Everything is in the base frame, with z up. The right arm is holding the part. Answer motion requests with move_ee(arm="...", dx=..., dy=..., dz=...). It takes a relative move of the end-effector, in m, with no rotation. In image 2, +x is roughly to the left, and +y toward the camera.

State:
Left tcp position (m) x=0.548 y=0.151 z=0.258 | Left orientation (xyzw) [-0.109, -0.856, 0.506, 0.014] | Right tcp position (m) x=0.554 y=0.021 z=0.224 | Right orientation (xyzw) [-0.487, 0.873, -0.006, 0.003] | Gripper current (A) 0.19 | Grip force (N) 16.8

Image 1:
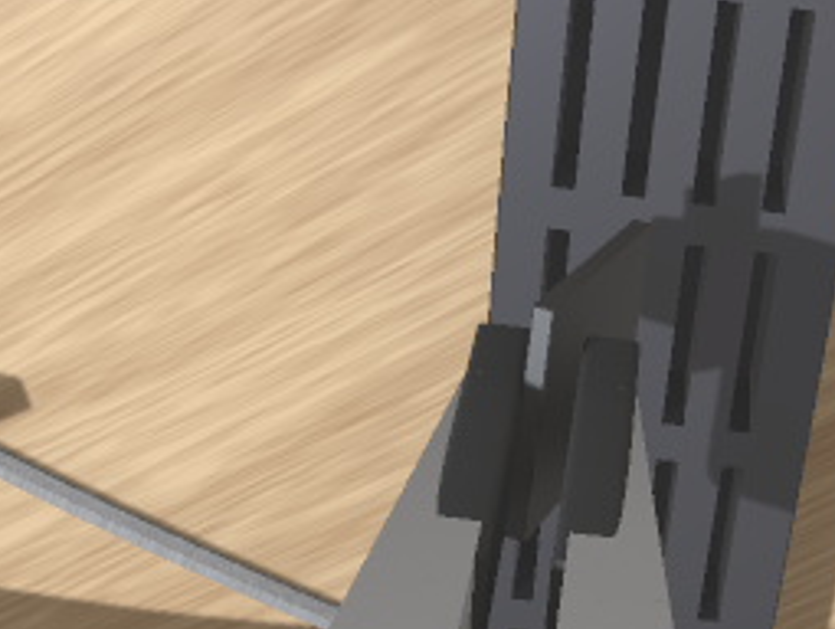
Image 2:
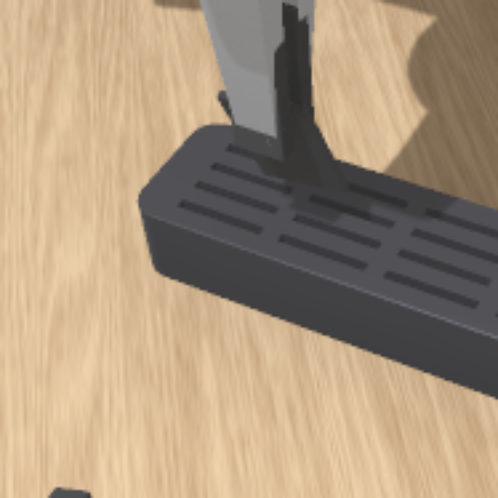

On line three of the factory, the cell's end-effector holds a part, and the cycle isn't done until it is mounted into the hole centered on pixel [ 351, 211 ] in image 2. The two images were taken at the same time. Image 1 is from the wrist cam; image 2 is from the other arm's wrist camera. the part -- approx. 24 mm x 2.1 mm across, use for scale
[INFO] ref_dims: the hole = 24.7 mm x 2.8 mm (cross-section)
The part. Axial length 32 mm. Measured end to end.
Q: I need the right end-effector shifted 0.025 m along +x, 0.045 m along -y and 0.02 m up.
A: move_ee(arm="right", dx=0.025, dy=-0.045, dz=0.020)

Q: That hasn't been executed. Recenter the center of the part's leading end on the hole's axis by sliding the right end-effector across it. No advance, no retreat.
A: move_ee(arm="right", dx=-0.011, dy=-0.001, dz=0.000)
